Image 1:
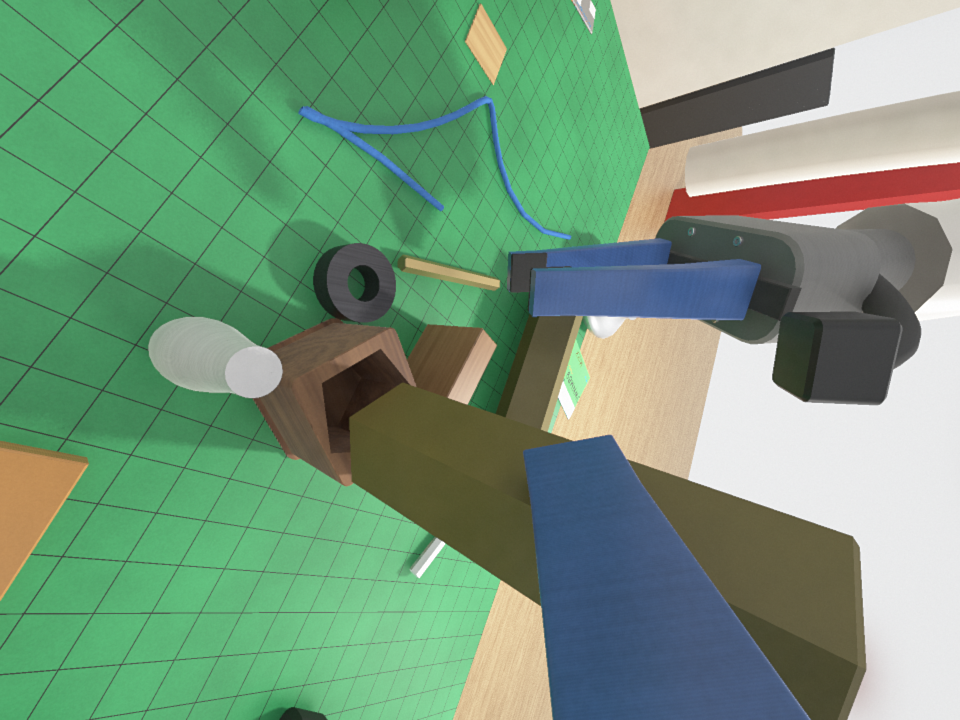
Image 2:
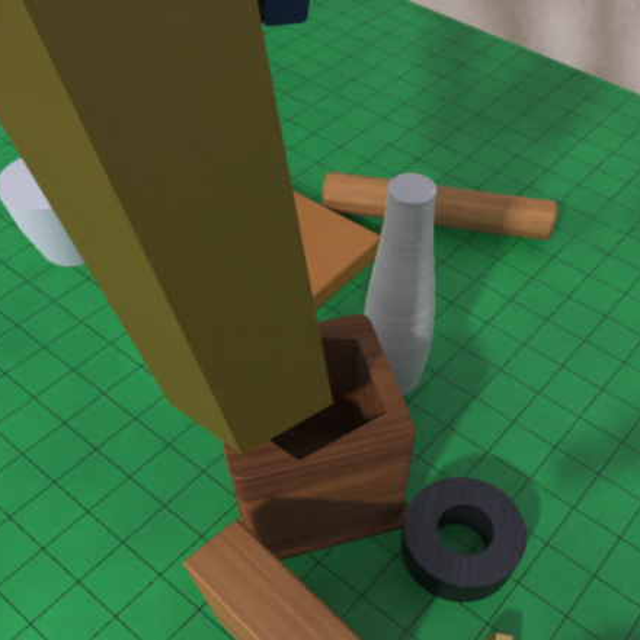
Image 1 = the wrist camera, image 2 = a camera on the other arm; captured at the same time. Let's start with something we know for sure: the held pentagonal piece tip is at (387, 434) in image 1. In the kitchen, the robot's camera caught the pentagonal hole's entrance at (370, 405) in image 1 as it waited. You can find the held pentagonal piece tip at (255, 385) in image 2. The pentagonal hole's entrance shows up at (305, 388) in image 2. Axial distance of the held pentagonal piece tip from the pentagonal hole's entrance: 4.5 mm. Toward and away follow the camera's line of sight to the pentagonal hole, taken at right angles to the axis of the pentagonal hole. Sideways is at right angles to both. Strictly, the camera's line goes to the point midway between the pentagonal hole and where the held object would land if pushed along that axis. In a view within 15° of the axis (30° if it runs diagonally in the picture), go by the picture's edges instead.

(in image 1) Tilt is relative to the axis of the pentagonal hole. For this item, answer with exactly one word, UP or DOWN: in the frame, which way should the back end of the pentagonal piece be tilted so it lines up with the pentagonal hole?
UP
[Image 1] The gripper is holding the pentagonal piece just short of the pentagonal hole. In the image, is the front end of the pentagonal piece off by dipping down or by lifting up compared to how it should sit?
up
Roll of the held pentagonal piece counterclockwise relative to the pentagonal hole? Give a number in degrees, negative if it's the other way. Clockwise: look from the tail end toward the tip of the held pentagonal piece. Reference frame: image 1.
-2
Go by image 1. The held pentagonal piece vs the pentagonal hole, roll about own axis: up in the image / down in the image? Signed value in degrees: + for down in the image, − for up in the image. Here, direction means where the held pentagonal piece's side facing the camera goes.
-2
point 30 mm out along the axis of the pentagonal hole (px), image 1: (423, 422)
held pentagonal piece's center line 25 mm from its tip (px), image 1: (434, 456)
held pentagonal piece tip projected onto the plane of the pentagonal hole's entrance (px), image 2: (257, 397)
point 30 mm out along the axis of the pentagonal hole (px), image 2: (295, 291)
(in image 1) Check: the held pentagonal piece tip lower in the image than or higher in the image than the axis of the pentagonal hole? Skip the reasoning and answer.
lower
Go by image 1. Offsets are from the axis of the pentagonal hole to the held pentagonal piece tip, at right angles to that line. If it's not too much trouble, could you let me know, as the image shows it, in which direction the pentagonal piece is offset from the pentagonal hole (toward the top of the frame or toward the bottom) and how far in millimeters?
Toward the bottom of the frame, 8.0 mm
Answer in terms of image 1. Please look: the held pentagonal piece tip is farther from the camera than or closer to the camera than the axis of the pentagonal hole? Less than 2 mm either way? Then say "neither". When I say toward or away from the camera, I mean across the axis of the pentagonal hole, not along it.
farther
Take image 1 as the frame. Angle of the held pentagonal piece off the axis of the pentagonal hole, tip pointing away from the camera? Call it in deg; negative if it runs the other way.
-5
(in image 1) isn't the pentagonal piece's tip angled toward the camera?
yes
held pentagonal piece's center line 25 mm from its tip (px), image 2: (226, 306)
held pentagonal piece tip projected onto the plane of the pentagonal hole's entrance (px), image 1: (380, 431)
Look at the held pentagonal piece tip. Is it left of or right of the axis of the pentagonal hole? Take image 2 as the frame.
left
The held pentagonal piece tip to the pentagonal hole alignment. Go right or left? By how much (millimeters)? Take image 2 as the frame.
12.0 mm right
